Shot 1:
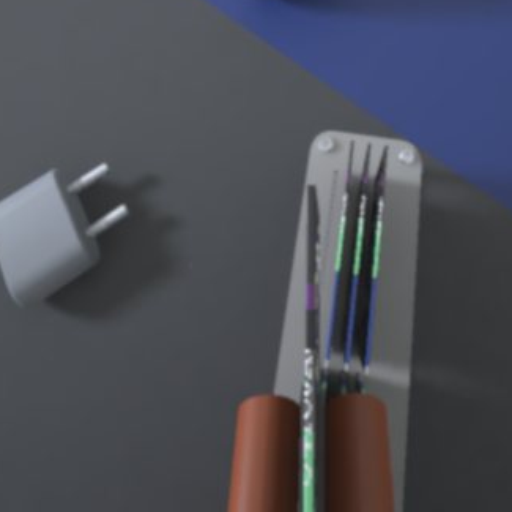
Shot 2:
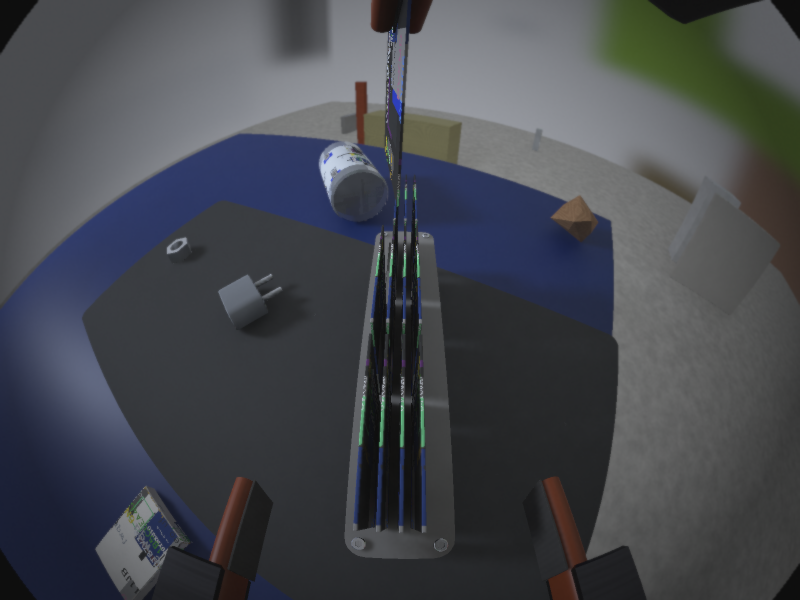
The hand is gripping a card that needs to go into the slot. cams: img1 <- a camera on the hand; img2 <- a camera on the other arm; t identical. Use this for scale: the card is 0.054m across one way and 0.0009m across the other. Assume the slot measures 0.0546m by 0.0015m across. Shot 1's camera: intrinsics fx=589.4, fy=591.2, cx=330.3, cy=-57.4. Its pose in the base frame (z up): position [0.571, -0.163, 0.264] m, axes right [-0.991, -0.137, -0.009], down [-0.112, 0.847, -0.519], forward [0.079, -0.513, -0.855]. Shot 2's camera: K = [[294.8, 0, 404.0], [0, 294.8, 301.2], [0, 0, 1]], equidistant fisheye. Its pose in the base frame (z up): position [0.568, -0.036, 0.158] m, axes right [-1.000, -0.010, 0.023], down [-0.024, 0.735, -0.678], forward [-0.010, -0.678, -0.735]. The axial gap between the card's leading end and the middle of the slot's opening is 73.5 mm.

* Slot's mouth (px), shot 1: [325, 254]
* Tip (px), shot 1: [317, 358]
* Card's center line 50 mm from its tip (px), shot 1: [314, 420]
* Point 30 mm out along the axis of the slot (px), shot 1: [323, 247]
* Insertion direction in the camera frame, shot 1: [0.01, 0.52, 0.85]
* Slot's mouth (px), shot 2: [388, 267]
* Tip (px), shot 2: [390, 172]
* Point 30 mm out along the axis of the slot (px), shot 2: [387, 227]
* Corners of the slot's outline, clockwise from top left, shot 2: [389, 243], [391, 243], [387, 298], [384, 298]
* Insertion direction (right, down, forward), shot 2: [-0.02, 0.68, 0.73]
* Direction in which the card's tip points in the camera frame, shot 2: [-0.05, 0.62, 0.78]
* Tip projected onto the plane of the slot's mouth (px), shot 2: [391, 295]
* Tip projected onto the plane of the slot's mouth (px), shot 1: [324, 340]
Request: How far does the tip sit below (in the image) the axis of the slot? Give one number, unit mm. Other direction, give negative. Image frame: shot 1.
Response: +24.1
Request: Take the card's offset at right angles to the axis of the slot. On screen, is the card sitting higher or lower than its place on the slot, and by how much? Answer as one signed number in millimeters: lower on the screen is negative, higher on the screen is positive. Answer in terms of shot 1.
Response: -24.1 mm
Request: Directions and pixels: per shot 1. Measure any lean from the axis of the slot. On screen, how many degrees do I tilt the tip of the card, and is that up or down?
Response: 4°, down
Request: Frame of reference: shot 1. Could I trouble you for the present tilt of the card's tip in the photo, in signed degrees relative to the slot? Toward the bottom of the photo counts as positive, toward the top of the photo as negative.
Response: -4°
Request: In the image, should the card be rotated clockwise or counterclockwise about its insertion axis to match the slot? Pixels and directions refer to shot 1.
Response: clockwise
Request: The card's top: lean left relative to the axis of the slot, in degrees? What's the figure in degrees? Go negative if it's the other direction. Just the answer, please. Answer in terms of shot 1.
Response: -1
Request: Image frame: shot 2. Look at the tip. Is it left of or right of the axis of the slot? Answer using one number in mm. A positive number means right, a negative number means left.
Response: +1.6
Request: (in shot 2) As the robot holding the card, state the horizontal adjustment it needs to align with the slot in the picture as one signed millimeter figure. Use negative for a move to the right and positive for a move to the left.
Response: +1.6 mm
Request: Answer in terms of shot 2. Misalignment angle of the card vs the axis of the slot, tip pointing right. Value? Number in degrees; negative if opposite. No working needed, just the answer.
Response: -1
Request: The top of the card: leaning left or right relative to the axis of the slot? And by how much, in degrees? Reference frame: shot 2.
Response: Right, 1 degree
